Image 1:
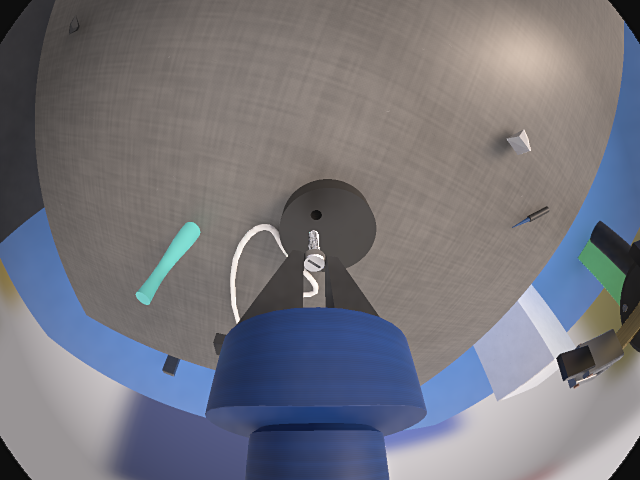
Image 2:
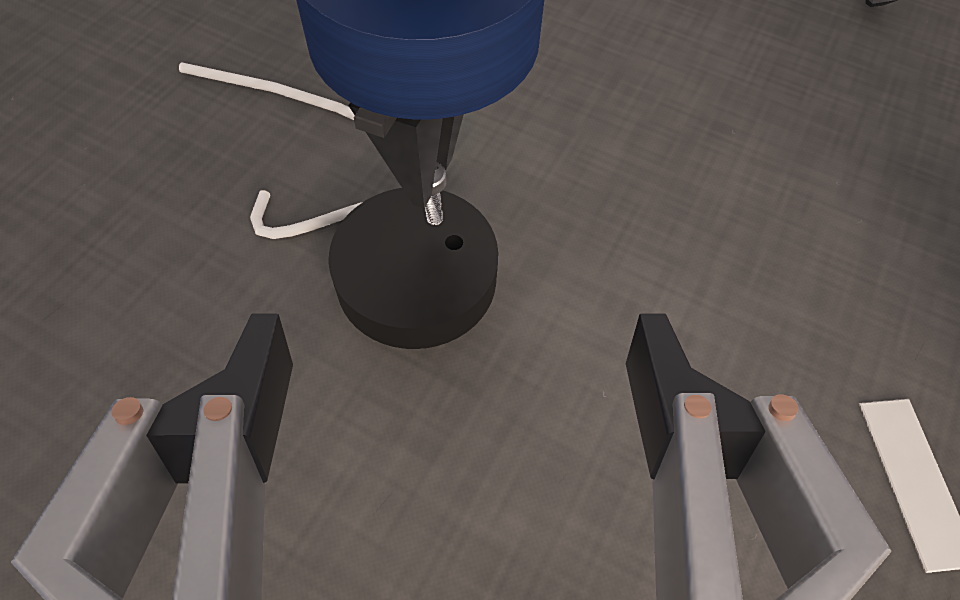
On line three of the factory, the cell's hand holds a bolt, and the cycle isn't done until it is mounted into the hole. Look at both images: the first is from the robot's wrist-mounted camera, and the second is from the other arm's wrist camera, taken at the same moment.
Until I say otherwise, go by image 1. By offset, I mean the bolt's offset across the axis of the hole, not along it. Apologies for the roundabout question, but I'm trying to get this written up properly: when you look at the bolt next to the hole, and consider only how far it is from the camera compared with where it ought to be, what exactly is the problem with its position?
It's too far from the camera

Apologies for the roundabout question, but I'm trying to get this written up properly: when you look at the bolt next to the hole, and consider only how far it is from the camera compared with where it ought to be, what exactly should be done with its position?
Move it closer to the camera

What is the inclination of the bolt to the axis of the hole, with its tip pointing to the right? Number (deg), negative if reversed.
-1.0

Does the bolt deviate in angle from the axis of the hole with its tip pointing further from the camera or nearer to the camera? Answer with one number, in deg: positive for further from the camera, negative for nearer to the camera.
-3.0

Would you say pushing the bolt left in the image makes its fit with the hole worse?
Yes

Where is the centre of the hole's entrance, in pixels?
(316, 215)

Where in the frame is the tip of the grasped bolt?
(313, 234)

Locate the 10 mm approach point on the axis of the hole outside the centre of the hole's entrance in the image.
(316, 221)

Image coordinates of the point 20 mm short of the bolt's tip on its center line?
(313, 250)

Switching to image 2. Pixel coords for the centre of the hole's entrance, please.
(454, 242)

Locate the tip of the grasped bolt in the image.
(435, 218)

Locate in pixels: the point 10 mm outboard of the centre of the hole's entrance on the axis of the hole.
(453, 230)

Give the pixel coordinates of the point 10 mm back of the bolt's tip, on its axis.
(433, 206)

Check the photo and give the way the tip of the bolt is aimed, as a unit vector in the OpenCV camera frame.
[0.03, 0.48, 0.87]

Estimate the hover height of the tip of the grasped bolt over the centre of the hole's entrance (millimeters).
14.0

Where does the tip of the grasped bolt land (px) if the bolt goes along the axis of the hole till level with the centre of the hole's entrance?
(436, 235)

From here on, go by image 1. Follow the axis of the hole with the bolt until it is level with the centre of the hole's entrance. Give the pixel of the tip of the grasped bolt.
(313, 225)
